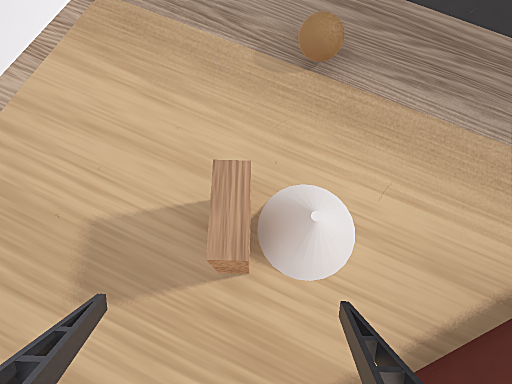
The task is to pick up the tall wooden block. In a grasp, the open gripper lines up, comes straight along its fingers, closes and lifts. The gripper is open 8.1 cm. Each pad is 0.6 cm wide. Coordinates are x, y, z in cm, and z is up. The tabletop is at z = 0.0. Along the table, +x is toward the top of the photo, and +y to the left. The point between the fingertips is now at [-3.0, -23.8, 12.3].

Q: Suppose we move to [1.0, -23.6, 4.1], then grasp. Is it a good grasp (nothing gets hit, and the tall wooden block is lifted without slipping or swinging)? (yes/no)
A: yes

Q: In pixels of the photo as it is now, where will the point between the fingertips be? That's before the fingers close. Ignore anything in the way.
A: [231, 237]

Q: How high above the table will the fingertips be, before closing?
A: 4.1 cm

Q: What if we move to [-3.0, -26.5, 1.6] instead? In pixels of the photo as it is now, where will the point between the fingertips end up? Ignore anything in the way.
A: [276, 306]

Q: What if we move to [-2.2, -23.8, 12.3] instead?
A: [224, 281]

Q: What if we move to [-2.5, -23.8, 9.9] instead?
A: [228, 291]

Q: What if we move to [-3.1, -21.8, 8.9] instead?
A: [183, 308]

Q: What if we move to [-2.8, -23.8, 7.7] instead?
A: [231, 301]

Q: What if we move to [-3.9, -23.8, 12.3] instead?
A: [222, 331]

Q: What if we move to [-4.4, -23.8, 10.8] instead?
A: [225, 344]

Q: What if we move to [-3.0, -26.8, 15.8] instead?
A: [330, 304]
